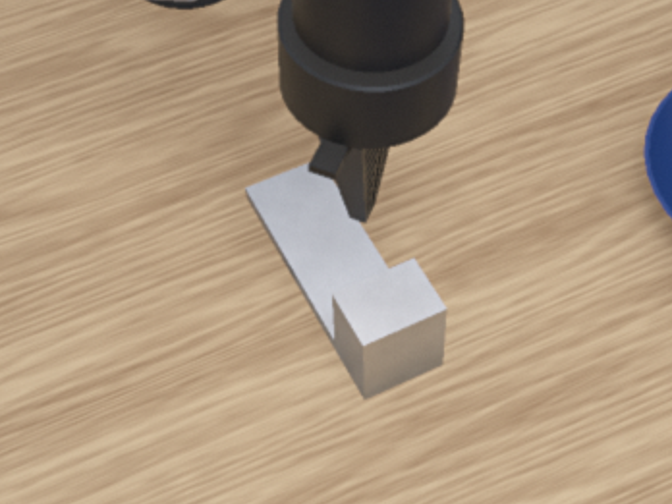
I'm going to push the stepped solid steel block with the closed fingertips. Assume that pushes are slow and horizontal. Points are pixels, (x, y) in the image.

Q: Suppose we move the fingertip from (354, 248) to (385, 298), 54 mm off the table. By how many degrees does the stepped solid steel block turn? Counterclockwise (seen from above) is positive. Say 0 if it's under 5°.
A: 0
